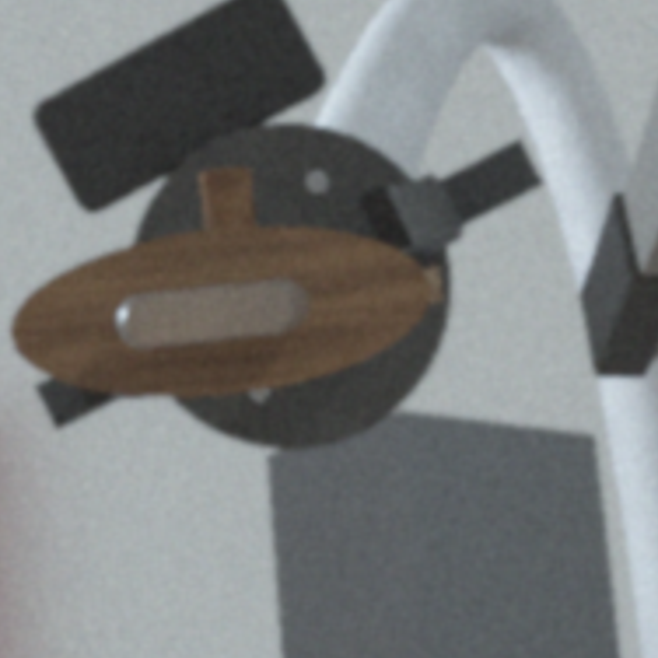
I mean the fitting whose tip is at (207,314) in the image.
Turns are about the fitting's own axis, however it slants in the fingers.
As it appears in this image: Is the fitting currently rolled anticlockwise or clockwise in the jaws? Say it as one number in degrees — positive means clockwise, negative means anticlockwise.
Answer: 20

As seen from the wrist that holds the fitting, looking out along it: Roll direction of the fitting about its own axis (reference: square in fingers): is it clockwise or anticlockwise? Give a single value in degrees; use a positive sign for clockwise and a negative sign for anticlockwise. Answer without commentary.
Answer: -20

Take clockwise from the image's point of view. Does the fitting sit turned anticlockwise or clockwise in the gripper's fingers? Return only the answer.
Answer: clockwise

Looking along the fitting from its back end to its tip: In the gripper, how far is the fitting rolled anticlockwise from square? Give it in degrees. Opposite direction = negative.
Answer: 20
